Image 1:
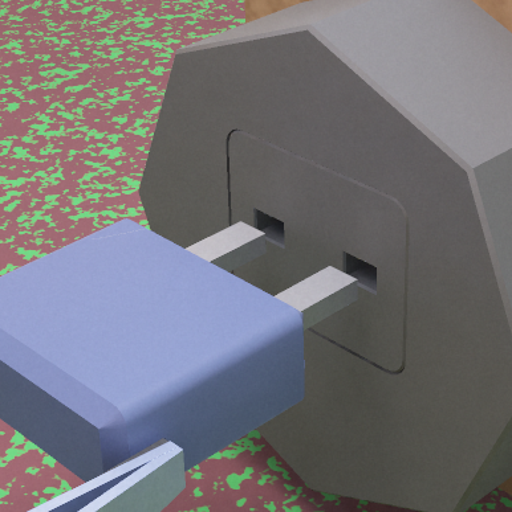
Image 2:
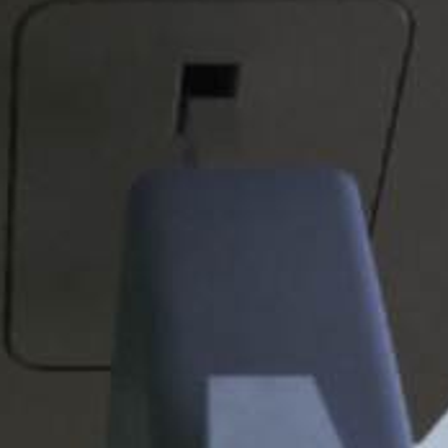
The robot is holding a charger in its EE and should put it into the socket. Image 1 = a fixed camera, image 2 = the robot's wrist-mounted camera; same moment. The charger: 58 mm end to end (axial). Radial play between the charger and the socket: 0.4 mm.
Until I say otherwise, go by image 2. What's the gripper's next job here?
It's lined up and straight, so guide it straight in.
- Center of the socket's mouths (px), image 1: (312, 249)
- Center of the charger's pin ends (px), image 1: (299, 258)
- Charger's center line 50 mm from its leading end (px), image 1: (67, 381)
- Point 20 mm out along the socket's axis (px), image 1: (228, 293)
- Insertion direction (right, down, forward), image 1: [0.73, -0.34, 0.59]
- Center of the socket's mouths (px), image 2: (193, 199)
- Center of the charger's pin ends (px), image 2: (195, 224)
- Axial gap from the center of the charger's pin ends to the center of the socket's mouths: 4 mm
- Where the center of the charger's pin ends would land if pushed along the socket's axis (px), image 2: (192, 200)
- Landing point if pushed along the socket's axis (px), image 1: (313, 250)
